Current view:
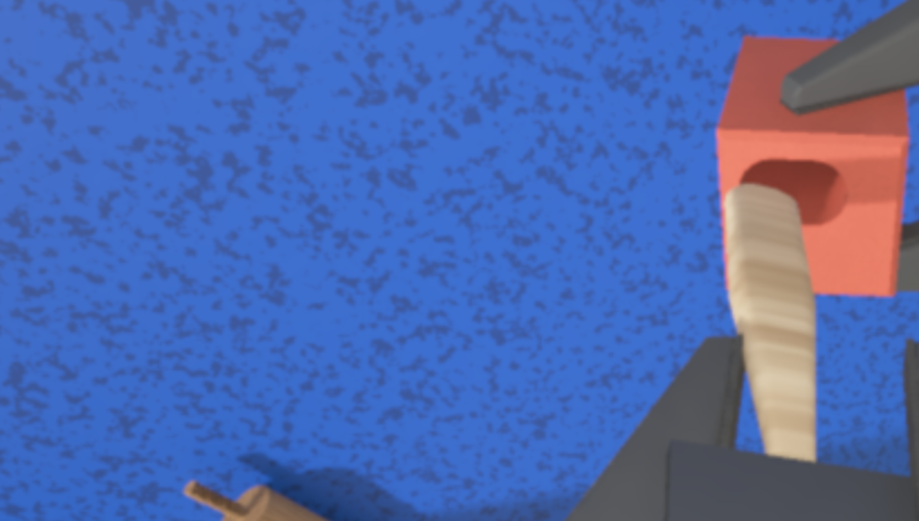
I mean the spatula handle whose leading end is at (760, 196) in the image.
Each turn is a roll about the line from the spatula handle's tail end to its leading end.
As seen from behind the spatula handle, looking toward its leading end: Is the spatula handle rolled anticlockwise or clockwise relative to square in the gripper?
Clockwise
